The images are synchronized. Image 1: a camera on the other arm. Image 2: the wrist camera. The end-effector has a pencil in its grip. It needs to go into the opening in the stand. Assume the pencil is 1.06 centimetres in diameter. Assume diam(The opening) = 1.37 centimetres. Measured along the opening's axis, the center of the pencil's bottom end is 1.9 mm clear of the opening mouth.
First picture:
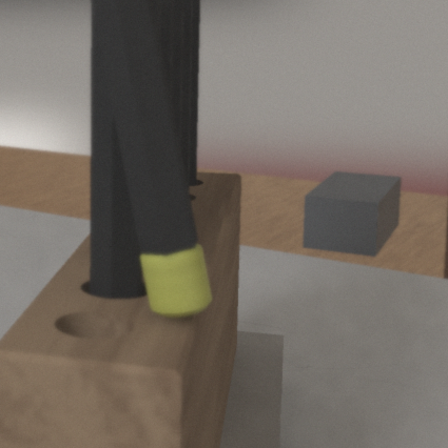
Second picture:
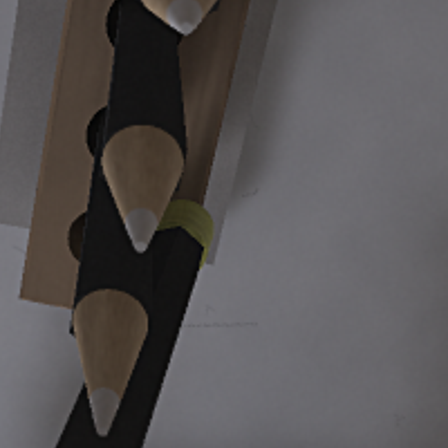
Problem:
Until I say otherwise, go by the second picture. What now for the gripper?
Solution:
Tilt the pencil's tail end 11.5 degrees right, pivoting on its leading end. Shift the pencil 1.51 cm left and 0.53 cm to the far side. Then guide it straight in.
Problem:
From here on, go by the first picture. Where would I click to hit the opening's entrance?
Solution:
[94, 324]
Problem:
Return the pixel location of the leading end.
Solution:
[181, 308]
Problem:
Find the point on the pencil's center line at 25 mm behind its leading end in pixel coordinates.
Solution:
[154, 170]
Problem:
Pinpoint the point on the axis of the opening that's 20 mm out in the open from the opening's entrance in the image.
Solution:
[94, 212]
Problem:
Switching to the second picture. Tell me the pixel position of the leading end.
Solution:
[185, 223]
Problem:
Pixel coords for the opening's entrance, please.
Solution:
[103, 240]
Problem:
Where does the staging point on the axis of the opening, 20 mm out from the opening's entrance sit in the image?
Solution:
[98, 296]
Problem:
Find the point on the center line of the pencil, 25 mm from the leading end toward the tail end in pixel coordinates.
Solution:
[159, 293]
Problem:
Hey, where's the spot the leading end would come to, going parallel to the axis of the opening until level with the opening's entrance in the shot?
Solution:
[185, 219]
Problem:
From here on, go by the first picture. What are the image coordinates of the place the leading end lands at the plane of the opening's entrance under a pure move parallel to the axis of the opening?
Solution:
[181, 318]
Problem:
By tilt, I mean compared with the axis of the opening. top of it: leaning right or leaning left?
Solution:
left
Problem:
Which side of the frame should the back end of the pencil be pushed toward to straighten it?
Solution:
Right
